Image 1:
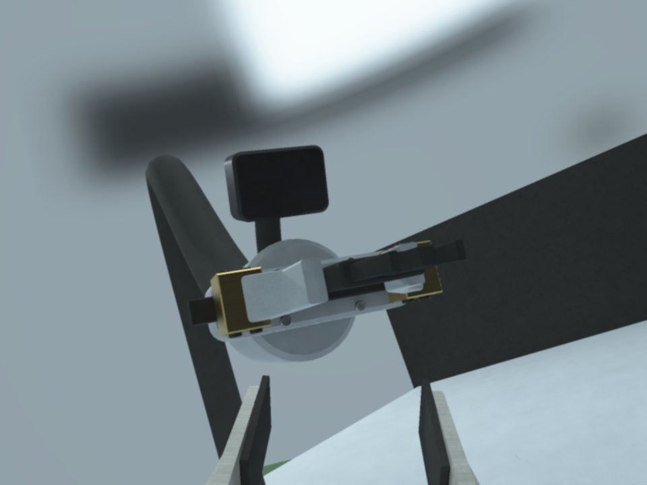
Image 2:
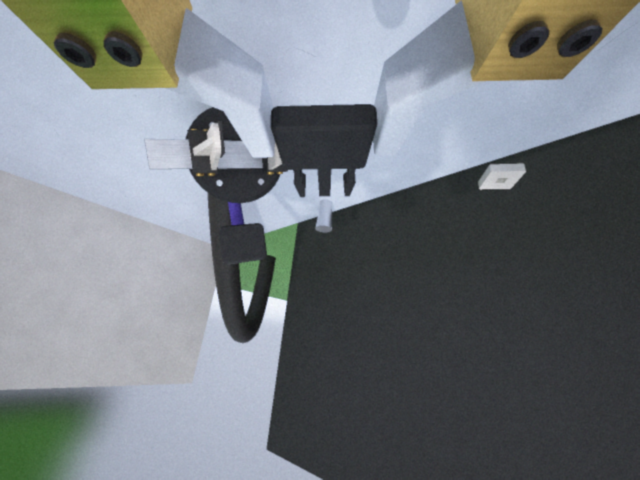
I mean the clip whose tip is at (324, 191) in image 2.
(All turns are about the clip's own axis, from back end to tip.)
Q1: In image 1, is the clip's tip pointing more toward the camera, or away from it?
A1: Toward
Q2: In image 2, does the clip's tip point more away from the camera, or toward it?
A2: Away
